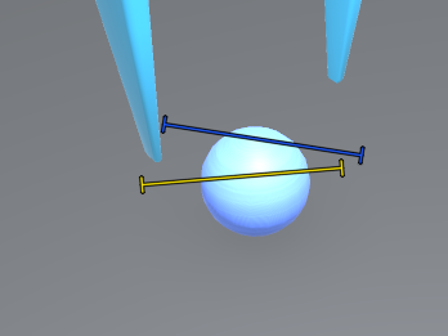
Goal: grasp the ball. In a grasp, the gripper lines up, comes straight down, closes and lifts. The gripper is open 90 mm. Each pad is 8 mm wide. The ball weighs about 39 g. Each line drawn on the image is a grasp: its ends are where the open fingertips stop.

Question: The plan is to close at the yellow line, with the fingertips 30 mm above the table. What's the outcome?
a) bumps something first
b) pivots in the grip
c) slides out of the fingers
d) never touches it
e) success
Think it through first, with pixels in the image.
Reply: Open fingertips: [142, 184] and [341, 168]
Way in: clear.
The fingers overlap it by 20 mm from their tips.
Width at the pads: 48 mm
Once gripped, the pads press on it about 10° from head-on.
Weight: about 39 g
Center of mass: [255, 181], 2 mm horizontally from the middle of where it's gripped
The pads can hold that.
Answer: e
